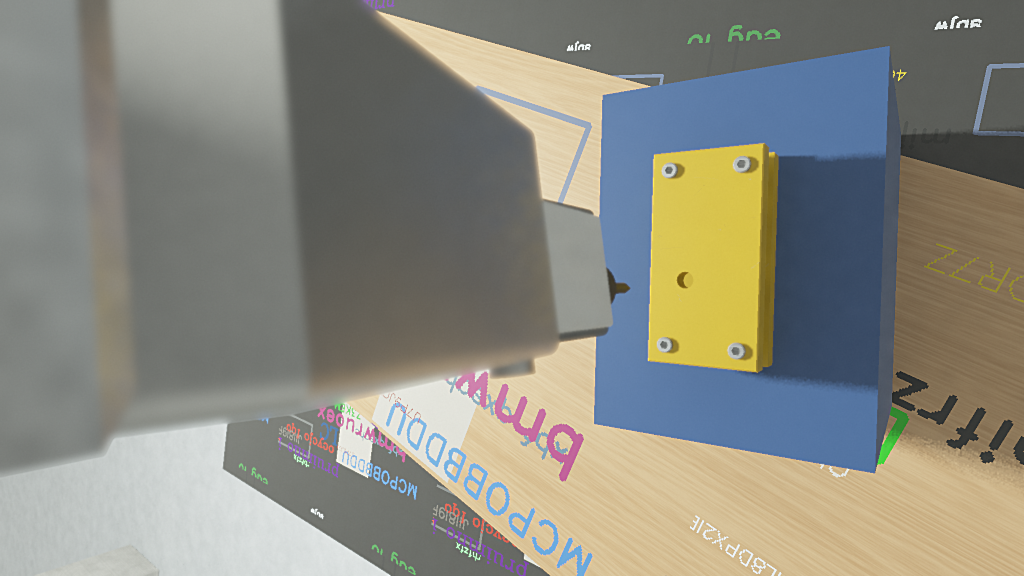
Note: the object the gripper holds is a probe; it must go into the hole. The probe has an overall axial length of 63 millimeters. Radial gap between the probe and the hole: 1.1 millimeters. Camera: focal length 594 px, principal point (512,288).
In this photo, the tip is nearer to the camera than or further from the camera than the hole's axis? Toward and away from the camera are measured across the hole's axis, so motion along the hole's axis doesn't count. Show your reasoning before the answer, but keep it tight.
Tip at (629,288), hole at (685,280)
Gap along the axis ≈ 29.1 mm
Pushed straight in, it lands at (669,288)
Its miss has a component of 15.5 px further from the camera
Scale that way ≈ 3.32 px/mm
Offset = 15.5 / 3.32 = 4.7 mm
Answer: Further
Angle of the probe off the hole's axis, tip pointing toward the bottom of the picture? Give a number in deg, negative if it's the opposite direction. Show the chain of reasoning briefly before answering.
Tip at (629,288)
10 mm back along its center line: (613,288)
If it were straight, that would be at (613,288)
The difference has a component of 0.1 px toward the bottom of the picture
At about 4.11 px/mm, that's 0.1 / 4.11 = 0.0 mm
Its rear end leans asin(0.0 / 10) = 0° that way
Answer: 0
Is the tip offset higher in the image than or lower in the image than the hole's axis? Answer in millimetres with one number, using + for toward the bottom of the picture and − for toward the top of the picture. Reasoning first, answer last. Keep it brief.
Tip at (629,288), hole at (685,280)
Gap along the axis ≈ 29.1 mm
Pushed straight in, it lands at (669,288)
Its miss has a component of 8.1 px toward the bottom of the picture
Scale that way ≈ 3.39 px/mm
Offset = 8.1 / 3.39 = 2.4 mm
Answer: +2.4
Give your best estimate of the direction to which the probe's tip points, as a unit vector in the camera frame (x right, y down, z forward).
[0.56, 0.00, 0.83]
